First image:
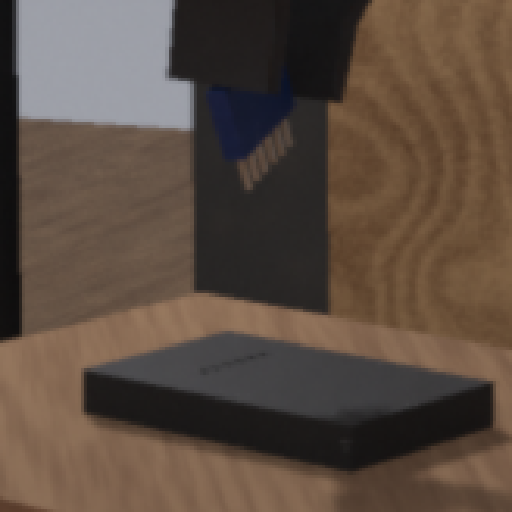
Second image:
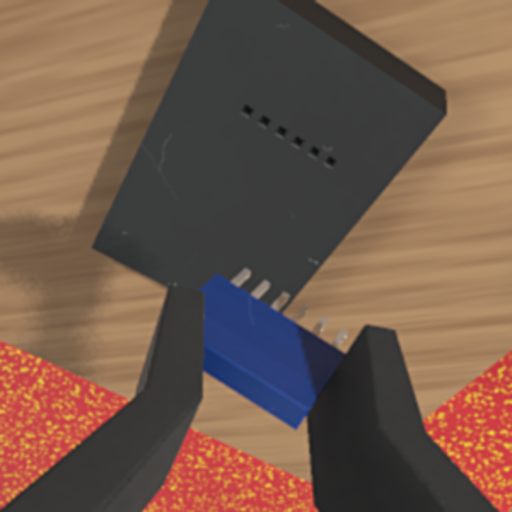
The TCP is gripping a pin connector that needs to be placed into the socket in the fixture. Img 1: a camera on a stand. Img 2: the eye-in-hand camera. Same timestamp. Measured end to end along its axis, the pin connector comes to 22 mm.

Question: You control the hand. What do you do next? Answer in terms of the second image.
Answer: Swing the pin connector's back end 18.0° to the right and 8.7° away from the viewer, pivoting on its leading end. Twist it 10.7° clockwise, as seen from its back end. Shift the pin connector 6 mm to the left and 5 mm toward the viewer. Then push it straight in.
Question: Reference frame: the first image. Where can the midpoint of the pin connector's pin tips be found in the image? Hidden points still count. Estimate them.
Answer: [269, 167]
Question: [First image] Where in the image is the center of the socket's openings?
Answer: [234, 362]
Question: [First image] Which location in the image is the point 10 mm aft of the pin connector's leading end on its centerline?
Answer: [257, 120]
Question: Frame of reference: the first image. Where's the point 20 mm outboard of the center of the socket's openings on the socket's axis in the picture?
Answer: [233, 260]
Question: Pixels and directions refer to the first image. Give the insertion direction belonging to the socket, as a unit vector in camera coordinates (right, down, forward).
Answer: [0.02, 0.99, 0.14]
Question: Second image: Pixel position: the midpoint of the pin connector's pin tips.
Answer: [295, 302]
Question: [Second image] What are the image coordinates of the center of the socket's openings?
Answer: [289, 137]
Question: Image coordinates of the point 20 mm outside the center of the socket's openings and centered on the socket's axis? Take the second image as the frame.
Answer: [274, 200]
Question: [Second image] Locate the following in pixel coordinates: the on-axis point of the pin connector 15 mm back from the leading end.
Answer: [253, 350]
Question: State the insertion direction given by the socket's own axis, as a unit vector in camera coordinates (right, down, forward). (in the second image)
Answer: [0.15, -0.75, 0.64]
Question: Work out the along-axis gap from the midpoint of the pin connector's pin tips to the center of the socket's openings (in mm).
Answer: 37
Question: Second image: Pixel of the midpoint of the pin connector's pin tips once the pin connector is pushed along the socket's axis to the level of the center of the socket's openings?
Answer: [319, 170]
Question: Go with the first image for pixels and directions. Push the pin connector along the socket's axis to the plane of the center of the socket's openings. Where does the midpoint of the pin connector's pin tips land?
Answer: [270, 357]
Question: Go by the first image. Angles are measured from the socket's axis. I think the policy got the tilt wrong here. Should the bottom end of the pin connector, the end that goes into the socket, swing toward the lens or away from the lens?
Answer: toward
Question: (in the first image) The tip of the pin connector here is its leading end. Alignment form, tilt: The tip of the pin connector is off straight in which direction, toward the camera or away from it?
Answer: The tip is off straight by 14.7° away from the camera.
